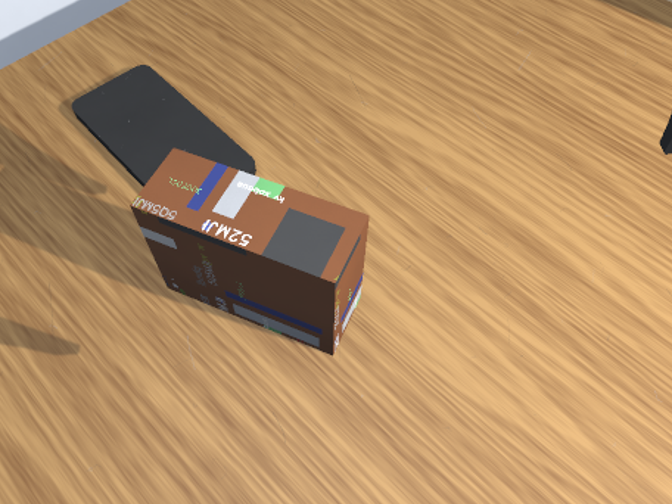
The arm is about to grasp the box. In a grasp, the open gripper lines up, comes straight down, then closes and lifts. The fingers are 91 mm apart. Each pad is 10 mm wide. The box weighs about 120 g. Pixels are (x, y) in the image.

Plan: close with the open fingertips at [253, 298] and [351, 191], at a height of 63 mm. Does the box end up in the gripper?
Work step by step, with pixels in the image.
Way in: clear.
The fingers overlap it by 27 mm from their tips.
Width at the pads: 51 mm
Once gripped, the pads press on it about 15° from head-on.
Weight: about 120 g
Center of mass: [256, 256], 26 mm horizontally from the middle of where it's gripped
The pads can hold that.
Answer: Yes
